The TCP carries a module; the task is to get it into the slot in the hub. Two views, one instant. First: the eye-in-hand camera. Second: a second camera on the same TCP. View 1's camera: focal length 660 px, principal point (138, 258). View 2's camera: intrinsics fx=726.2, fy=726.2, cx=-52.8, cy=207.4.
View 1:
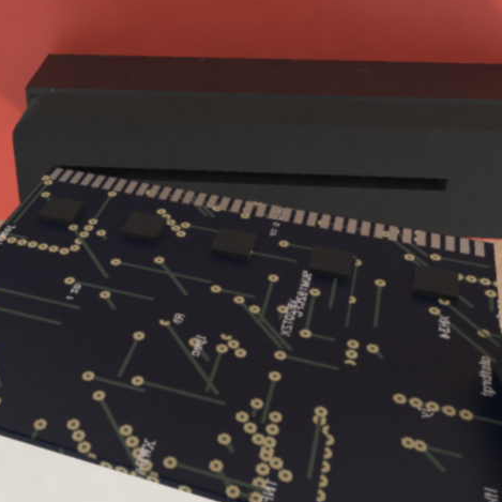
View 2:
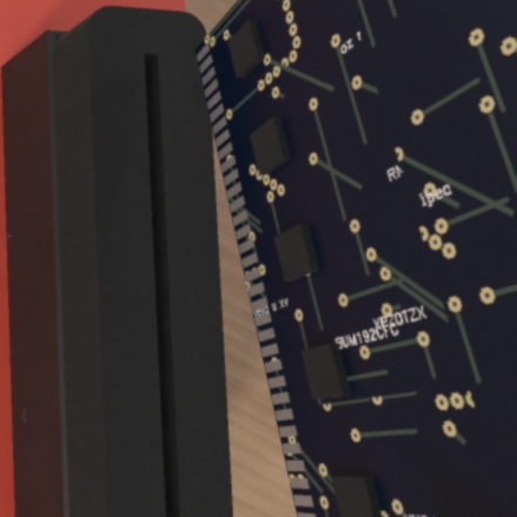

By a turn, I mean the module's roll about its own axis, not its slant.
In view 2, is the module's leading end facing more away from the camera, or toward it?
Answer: away
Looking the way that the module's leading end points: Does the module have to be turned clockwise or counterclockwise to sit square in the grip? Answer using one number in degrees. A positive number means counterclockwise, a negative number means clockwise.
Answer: -2
